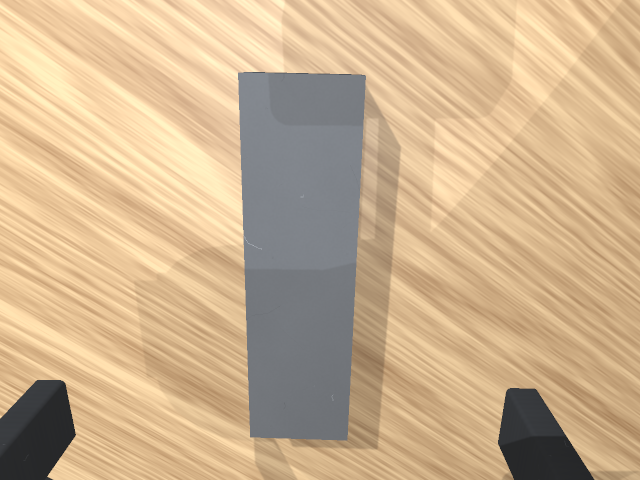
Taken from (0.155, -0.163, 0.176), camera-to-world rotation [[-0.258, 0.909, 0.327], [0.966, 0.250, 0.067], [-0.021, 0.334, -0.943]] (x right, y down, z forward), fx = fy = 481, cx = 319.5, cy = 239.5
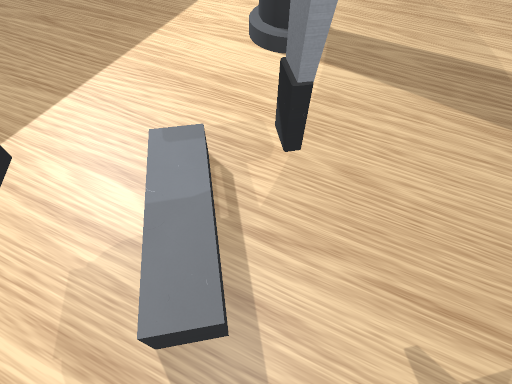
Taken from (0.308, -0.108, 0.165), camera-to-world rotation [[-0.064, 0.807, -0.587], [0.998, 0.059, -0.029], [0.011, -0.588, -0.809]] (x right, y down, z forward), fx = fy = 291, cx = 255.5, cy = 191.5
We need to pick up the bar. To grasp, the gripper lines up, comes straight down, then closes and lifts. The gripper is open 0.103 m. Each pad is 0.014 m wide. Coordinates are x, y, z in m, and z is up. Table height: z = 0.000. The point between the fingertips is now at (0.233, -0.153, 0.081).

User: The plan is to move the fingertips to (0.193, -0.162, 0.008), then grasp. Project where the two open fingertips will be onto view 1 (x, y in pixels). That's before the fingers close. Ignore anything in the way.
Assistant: (161, 177) and (452, 180)

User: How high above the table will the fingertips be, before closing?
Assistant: 0.008 m

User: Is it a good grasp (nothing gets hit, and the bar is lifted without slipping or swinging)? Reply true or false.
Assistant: true

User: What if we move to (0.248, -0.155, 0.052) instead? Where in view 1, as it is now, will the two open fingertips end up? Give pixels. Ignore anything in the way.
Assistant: (110, 385) and (446, 391)
